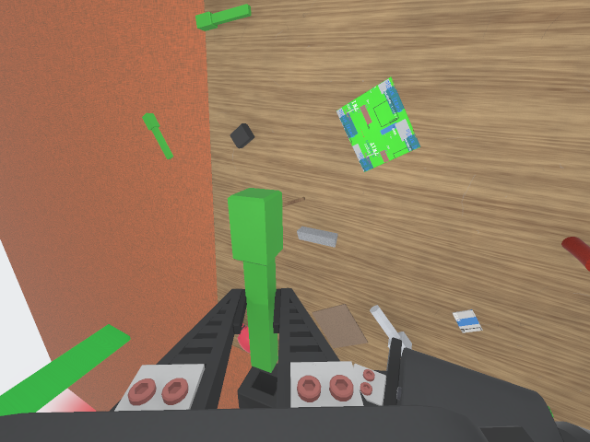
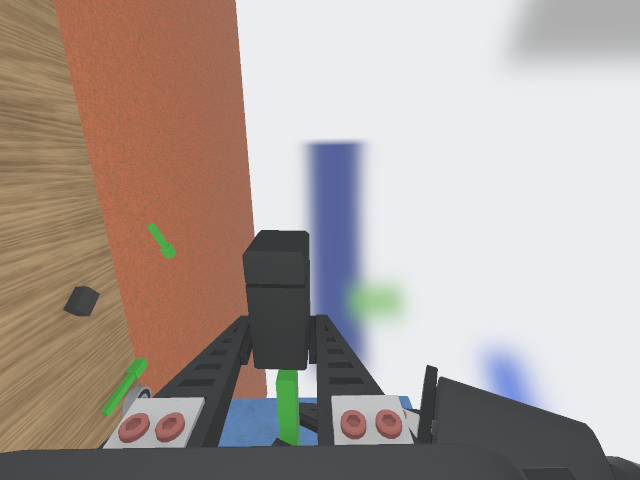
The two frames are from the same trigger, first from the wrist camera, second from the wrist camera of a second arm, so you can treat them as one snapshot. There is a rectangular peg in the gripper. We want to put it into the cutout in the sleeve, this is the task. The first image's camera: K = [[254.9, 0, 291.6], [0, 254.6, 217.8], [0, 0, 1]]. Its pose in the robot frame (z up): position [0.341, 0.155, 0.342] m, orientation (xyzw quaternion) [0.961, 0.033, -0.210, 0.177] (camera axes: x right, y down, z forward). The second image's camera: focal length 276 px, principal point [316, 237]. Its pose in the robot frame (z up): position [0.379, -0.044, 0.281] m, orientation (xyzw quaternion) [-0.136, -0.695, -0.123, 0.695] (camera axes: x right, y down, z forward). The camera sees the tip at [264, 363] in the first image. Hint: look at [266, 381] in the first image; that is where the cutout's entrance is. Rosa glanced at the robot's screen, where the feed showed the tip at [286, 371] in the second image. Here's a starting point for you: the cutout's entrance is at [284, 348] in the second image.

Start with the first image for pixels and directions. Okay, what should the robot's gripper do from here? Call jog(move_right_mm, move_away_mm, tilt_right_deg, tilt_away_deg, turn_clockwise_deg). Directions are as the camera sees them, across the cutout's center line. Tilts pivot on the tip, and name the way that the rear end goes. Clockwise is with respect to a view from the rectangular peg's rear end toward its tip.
jog(0.2, 0.3, 0, 0, 0)
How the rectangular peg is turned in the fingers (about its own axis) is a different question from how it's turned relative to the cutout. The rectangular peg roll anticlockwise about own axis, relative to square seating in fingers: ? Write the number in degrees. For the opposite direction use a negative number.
-23
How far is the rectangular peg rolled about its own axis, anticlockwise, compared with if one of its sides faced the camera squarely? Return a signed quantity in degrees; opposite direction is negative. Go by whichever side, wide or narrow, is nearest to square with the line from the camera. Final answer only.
-30
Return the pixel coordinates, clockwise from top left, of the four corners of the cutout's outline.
[260, 370], [281, 378], [273, 394], [251, 385]
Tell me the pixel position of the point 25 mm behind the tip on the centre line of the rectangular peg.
[262, 320]
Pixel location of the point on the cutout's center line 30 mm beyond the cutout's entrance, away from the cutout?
[263, 333]
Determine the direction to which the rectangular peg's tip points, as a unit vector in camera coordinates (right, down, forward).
[0.00, 0.94, 0.34]
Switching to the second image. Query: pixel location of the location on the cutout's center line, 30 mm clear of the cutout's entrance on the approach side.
[287, 402]
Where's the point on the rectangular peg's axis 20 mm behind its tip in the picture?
[288, 405]
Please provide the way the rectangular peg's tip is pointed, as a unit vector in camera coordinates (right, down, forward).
[0.00, -0.93, -0.36]
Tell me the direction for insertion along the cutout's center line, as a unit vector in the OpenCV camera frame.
[0.00, -0.93, -0.36]
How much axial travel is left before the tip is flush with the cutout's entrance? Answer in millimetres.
12 mm
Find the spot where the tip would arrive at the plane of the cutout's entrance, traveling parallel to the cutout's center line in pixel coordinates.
[285, 347]
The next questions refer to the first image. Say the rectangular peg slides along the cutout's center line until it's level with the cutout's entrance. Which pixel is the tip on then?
[266, 382]
